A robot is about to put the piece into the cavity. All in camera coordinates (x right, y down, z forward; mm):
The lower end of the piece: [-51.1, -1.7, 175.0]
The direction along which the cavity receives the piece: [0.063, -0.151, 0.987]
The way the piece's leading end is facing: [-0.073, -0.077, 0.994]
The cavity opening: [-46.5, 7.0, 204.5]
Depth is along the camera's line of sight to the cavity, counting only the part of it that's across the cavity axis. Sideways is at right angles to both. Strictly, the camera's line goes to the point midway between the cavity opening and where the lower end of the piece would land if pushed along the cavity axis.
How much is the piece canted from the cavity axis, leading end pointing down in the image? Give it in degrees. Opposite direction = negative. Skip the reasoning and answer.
0.2
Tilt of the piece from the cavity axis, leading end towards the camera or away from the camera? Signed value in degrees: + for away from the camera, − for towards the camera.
8.9
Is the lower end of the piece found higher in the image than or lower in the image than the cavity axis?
Higher
